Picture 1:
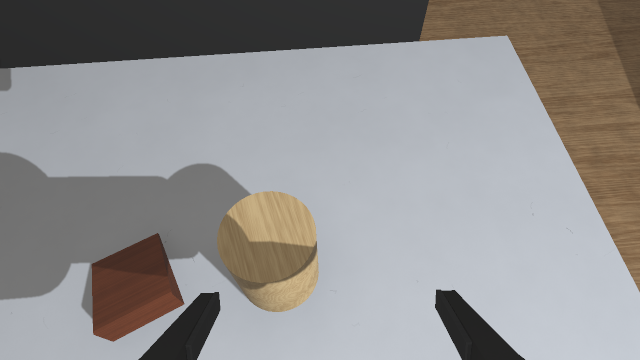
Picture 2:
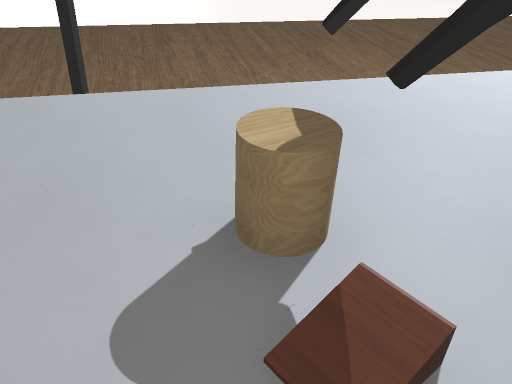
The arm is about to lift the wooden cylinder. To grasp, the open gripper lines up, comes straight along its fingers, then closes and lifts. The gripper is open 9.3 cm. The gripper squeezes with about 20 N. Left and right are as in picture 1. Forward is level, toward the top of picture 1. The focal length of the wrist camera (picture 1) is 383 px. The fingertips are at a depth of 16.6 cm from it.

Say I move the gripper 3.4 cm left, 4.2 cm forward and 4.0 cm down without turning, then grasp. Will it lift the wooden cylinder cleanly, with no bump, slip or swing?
Yes.

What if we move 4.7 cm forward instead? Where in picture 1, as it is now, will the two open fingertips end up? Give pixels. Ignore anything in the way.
[233, 205] and [420, 202]

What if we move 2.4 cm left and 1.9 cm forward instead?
[174, 258] and [376, 255]
